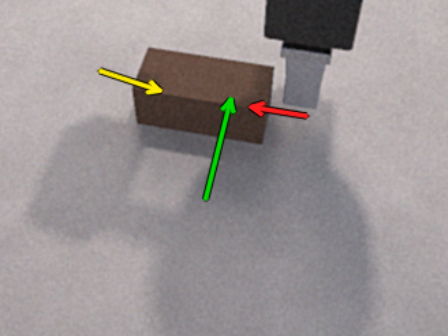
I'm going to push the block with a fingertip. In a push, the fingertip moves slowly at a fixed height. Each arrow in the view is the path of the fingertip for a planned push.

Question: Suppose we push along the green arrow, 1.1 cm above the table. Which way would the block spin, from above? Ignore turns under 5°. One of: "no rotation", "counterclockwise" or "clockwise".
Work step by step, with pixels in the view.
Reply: The push goes from [205, 198] to [230, 99].
In the view, it goes mostly up.
The center of mass is at [204, 95]. Projected to the push's height, it's at [204, 101].
The push's line passes right of the center of mass.
Pushing up, right of the center of mass, turns it counterclockwise.
Answer: counterclockwise
